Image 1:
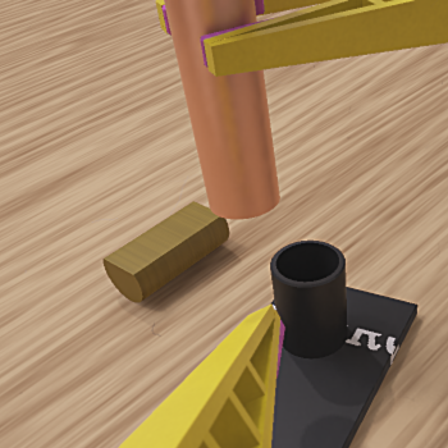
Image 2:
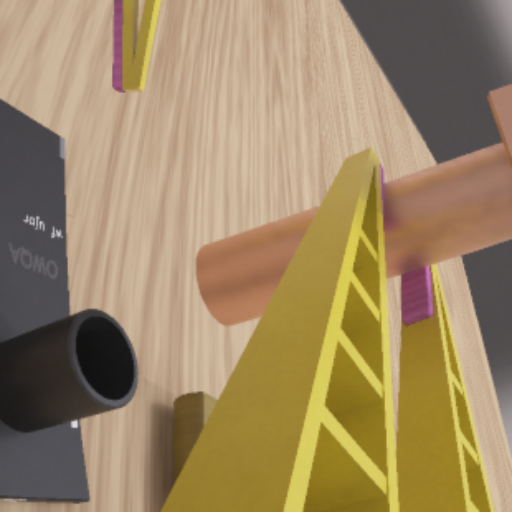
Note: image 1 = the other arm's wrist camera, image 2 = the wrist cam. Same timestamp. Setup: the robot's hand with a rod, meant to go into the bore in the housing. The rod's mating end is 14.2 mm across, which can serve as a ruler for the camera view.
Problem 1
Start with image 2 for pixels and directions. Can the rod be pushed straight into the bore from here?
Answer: No. Swing the rod's back end 3° toward the top of the picture, pivoting on its tip. Move the rod 5.0 mm toward the bottom of the picture and 11.2 mm nearer to the camera. Then push it straight in.
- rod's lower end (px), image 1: [244, 200]
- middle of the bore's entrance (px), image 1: [307, 261]
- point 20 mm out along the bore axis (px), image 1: [301, 181]
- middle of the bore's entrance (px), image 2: [106, 357]
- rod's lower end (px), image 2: [218, 285]
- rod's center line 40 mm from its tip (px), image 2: [447, 210]
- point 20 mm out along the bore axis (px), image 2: [201, 324]
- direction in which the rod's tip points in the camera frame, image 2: [-0.93, 0.33, 0.18]
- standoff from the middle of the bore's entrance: 19.2 mm
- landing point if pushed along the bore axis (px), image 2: [132, 317]
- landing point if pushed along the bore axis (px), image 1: [256, 276]
